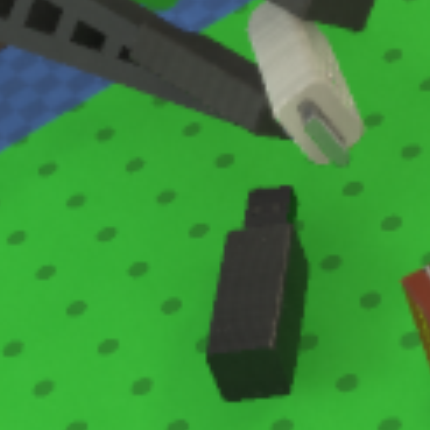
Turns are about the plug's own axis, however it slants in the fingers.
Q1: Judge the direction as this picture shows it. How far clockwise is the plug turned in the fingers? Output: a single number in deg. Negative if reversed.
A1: +29
